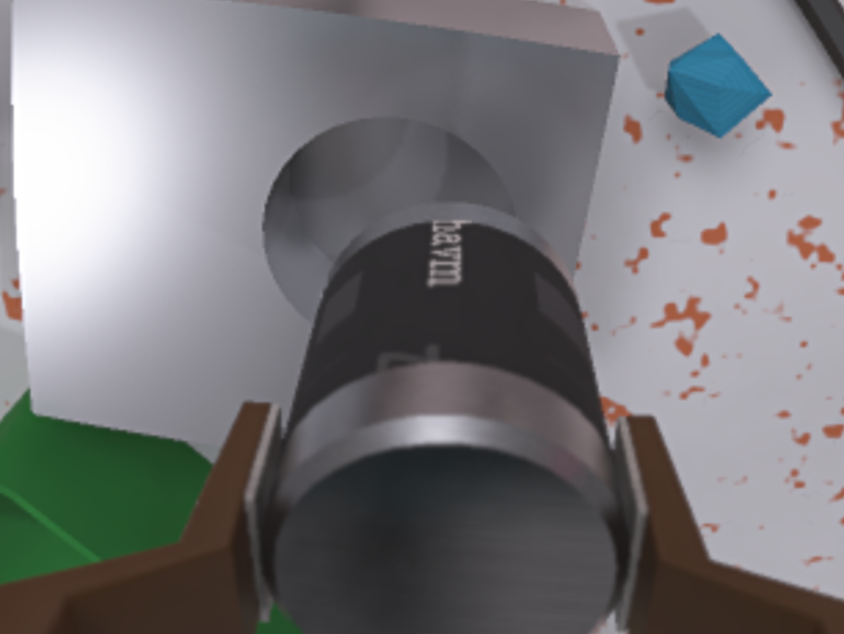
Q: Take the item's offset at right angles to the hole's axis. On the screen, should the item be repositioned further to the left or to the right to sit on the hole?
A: It should be repositioned further to the left.
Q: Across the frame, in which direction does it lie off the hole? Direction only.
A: right
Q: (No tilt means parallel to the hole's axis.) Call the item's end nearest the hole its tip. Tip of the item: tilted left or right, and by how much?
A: Left by 2°
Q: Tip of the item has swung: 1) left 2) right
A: 1
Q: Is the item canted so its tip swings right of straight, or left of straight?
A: Left
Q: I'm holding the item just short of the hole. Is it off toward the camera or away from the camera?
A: It's off toward the camera.
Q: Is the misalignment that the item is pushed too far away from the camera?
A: No
